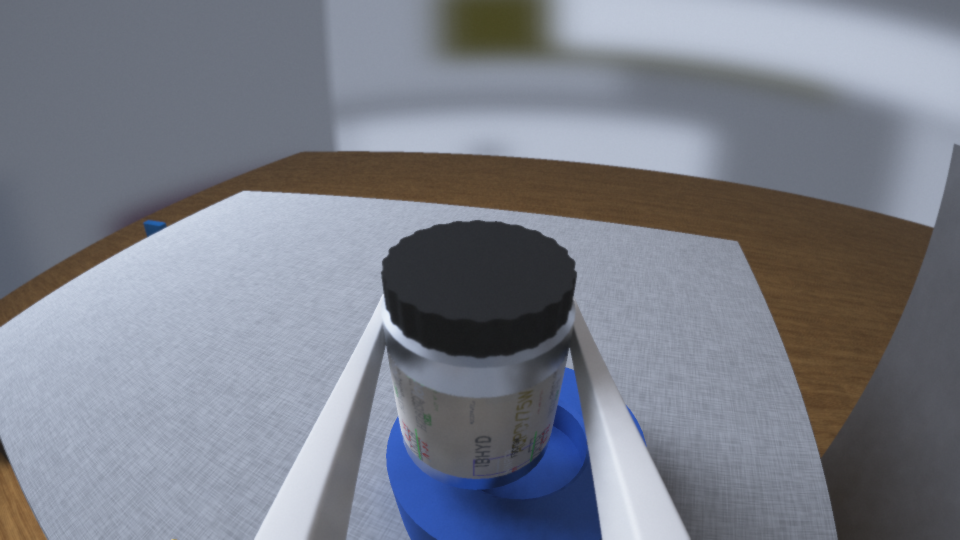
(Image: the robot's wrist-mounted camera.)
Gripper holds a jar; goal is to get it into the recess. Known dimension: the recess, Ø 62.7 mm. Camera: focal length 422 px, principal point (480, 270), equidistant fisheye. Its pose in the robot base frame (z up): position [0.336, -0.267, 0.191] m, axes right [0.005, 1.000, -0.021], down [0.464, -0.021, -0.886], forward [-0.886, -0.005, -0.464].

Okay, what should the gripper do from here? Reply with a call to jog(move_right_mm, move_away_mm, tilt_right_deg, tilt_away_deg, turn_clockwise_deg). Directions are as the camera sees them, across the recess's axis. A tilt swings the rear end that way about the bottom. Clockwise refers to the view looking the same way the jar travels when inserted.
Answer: jog(18.5, 7.8, -2, 4, 0)

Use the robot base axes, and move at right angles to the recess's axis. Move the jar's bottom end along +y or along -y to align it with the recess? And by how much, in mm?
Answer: 18.8 mm +y

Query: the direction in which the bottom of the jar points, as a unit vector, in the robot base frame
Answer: [-0.06, -0.04, -1.00]

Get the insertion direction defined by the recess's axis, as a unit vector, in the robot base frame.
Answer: [0.00, 0.00, -1.00]

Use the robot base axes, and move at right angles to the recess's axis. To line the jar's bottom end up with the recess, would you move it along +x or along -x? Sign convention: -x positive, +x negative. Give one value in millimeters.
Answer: 6.9
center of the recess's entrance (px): (518, 439)
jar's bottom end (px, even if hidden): (476, 428)
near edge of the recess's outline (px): (520, 496)
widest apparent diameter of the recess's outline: 138 px
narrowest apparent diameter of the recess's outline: 104 px
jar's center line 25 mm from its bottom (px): (476, 388)
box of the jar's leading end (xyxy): [407, 380, 544, 487]
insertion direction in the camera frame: [0.02, 0.89, 0.46]
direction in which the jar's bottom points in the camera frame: [-0.02, 0.85, 0.52]
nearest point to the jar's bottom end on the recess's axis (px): (520, 415)
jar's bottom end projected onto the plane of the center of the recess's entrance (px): (477, 452)
